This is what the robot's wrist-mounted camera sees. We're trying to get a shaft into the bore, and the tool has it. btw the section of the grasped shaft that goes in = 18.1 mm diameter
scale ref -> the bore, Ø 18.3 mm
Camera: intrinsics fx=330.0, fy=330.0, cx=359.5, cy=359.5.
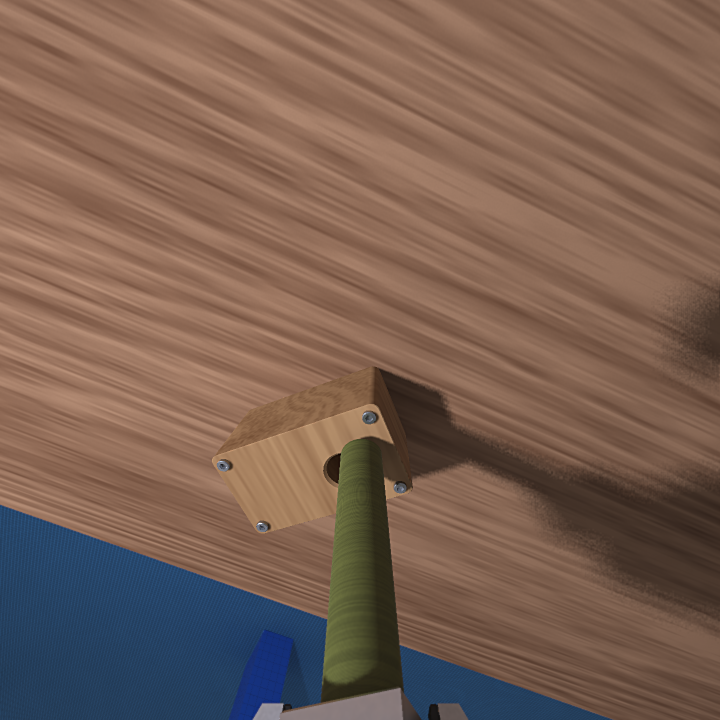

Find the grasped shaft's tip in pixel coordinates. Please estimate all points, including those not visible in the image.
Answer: (361, 455)
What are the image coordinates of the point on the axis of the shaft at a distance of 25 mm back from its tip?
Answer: (361, 500)
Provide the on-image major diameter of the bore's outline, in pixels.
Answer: 39
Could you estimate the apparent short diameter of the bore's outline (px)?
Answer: 32
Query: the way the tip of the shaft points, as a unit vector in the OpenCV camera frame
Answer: [0.00, -0.39, 0.92]
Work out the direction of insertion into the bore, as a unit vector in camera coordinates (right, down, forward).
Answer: [0.06, -0.34, 0.94]
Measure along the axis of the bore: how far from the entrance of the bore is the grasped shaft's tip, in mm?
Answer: 4.2 mm
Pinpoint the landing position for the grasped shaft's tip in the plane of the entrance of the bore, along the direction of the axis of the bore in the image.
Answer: (361, 450)
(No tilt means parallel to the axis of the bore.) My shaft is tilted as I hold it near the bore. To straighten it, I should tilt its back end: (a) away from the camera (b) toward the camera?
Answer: b
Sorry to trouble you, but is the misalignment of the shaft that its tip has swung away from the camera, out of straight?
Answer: No
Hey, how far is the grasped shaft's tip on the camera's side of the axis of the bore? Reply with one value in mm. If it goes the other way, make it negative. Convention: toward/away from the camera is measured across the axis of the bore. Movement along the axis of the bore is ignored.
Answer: 12.7
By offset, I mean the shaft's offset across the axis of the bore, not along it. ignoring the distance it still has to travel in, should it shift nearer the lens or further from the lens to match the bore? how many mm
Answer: further from the lens, 12.7 mm
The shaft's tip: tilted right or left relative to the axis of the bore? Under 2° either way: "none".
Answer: Left
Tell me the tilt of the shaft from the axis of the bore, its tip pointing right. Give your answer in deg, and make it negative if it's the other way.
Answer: -3
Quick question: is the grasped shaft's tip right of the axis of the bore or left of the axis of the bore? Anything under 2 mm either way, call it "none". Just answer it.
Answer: Right
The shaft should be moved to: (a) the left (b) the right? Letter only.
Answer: a
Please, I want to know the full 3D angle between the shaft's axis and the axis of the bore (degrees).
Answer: 4
